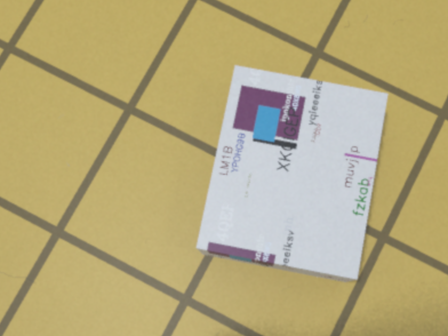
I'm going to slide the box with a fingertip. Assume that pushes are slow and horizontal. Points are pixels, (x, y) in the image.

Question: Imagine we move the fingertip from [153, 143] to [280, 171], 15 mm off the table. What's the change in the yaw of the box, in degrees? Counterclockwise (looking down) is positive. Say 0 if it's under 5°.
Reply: 0
